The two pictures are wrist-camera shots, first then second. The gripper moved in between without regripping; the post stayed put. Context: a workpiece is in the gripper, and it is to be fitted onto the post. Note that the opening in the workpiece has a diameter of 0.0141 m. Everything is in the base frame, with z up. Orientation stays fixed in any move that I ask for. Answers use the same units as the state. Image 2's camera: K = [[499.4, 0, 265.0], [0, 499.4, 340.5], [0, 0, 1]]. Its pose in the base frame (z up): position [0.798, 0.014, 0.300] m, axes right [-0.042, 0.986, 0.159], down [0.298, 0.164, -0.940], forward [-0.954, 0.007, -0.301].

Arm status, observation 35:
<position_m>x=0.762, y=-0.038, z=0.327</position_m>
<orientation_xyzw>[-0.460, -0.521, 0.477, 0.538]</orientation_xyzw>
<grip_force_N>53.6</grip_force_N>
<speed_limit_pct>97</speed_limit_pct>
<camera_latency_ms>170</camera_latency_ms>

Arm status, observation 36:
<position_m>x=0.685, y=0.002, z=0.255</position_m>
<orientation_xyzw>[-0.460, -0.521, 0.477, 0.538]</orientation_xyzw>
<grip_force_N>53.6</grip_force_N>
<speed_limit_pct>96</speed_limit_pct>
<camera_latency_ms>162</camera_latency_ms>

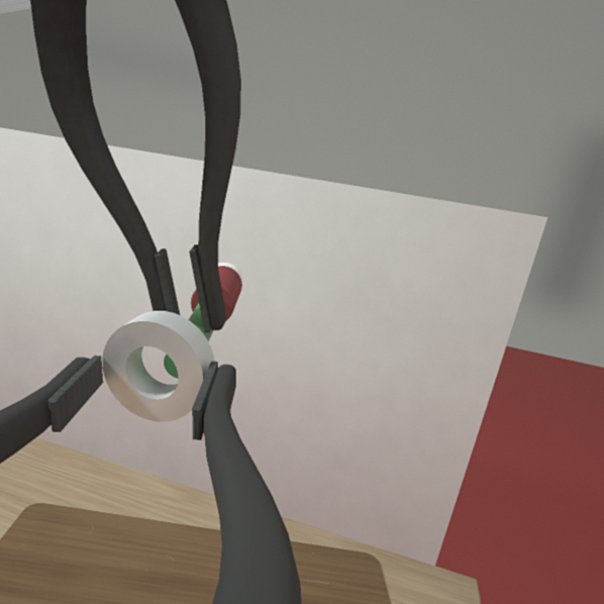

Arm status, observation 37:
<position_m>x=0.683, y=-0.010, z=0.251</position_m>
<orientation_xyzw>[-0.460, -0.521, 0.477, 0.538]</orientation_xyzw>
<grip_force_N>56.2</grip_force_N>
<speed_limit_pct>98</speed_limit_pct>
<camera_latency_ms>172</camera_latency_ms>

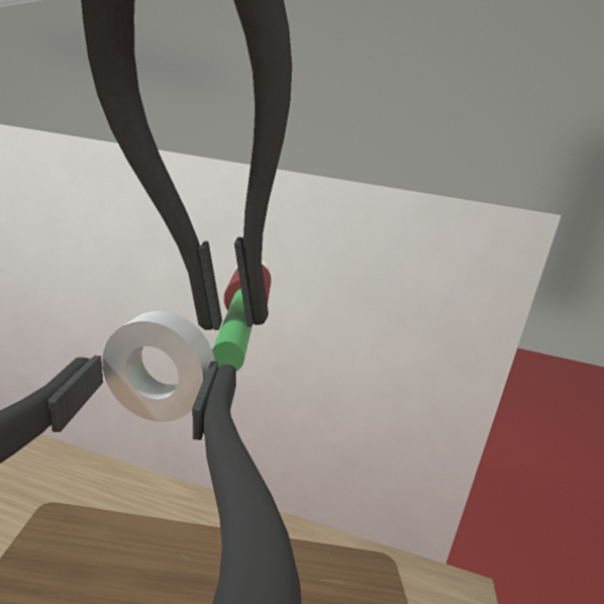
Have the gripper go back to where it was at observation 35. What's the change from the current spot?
x=0.079, y=-0.028, z=0.076
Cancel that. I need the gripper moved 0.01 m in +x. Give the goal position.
x=0.693, y=-0.010, z=0.251
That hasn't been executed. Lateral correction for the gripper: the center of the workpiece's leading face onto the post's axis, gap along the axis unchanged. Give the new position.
x=0.683, y=0.005, z=0.253
